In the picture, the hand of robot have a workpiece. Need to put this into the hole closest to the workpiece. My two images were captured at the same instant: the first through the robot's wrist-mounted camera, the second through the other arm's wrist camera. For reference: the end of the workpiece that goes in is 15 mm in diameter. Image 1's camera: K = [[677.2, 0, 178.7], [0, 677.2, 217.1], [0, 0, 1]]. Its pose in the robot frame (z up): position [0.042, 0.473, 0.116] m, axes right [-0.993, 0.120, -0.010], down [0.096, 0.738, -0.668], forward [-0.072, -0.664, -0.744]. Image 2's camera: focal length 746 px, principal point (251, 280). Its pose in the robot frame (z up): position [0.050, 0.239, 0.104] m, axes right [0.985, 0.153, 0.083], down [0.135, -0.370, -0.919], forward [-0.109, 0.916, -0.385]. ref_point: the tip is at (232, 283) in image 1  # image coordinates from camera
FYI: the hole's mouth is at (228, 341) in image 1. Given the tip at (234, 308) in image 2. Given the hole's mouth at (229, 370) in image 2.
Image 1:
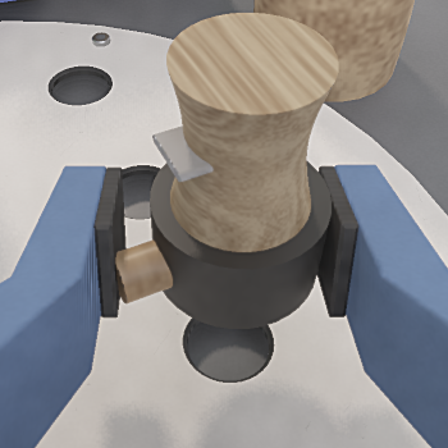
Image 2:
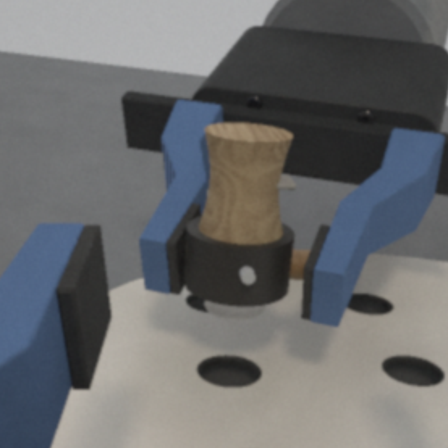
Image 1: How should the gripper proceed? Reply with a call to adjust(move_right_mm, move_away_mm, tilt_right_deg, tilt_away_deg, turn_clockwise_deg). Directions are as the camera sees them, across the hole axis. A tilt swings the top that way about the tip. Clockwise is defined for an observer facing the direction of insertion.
adjust(0.0, 0.0, 0, 0, 0)
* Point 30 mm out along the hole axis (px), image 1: (236, 237)
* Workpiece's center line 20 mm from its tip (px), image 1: (239, 201)
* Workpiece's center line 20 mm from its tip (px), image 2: (240, 233)
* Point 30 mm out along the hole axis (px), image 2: (238, 264)
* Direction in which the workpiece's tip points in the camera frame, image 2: [-0.08, 0.92, 0.38]
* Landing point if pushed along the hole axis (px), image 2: (229, 370)
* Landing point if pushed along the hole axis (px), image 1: (228, 341)
